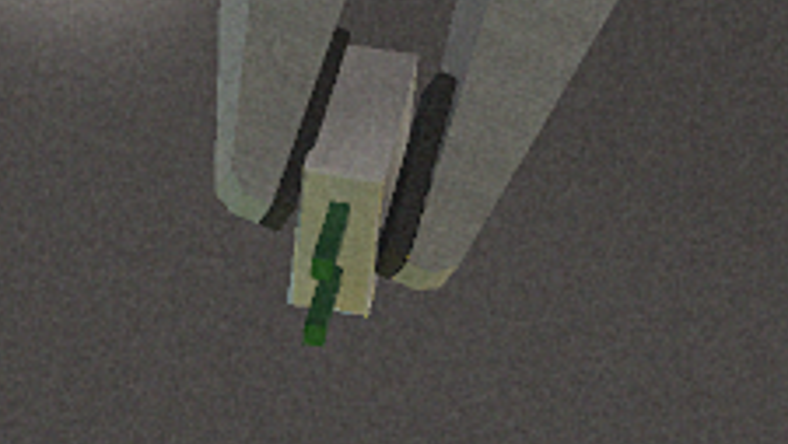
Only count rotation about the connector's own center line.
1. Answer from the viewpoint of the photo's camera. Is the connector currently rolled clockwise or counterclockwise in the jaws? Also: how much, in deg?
Counterclockwise, 18 deg
